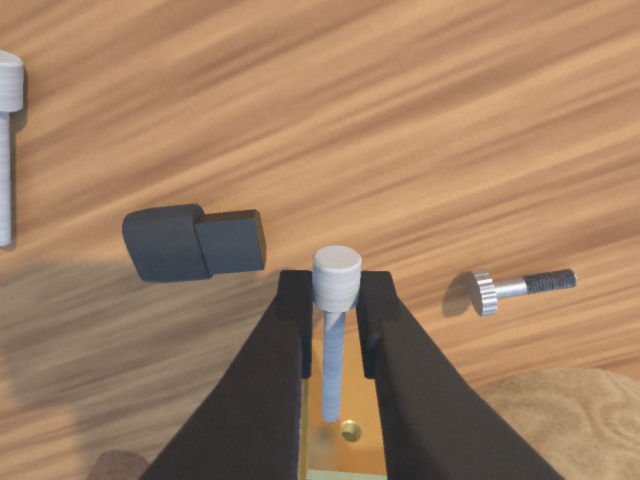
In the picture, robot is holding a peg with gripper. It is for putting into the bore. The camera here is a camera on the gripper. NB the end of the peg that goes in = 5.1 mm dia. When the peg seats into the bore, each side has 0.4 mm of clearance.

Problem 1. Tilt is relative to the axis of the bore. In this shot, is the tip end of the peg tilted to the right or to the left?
It's tilted to the right.
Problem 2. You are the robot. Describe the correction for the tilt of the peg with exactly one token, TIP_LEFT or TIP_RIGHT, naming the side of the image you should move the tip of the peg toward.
TIP_LEFT
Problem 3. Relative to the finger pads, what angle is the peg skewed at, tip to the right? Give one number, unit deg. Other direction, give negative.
0
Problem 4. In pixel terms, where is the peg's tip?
(330,413)
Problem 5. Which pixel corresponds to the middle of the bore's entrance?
(351,431)
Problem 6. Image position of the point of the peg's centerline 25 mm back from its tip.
(333,349)
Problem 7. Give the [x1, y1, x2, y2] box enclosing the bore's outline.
[340, 421, 361, 441]
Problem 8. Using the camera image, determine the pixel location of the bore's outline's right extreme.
(361,435)
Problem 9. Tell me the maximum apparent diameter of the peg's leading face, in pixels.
18
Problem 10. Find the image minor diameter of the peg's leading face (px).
16
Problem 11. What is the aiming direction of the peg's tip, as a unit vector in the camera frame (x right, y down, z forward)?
[-0.01, 0.87, 0.50]
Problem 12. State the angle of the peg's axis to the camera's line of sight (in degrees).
36
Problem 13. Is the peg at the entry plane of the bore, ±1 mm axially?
No
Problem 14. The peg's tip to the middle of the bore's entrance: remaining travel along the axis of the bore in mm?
4.9 mm
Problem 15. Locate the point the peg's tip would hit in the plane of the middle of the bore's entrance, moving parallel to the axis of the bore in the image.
(327,424)
